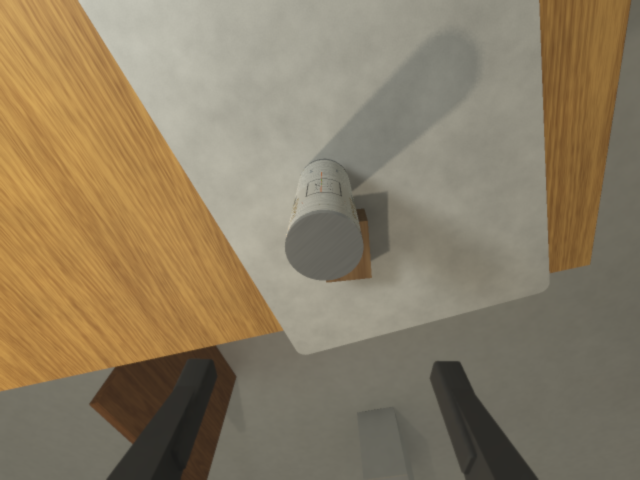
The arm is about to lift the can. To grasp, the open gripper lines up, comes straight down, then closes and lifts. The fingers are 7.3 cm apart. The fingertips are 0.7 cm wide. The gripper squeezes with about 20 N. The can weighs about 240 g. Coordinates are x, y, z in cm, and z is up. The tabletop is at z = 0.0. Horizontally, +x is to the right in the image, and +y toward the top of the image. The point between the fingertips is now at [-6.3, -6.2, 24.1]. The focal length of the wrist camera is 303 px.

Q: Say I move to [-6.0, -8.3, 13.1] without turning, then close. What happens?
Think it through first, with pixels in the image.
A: Open fingertips: [275, 252] and [381, 252]
Their height above the table: 13.1 cm
Way in: clear.
The fingers overlap it by 0.3 cm from their tips.
Width at the pads: 5.2 cm
Once gripped, the pads press on it head-on.
Weight: about 240 g
Center of mass: [324, 209], 0.5 cm horizontally from the middle of where it's gripped
The pads can hold that.
Answer: It's held firmly, and lifts cleanly.

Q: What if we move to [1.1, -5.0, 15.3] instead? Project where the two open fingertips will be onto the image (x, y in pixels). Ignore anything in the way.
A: [389, 223] and [517, 224]

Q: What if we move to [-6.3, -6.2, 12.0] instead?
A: [270, 217] and [376, 217]

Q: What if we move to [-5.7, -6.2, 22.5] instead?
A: [243, 331] and [433, 333]
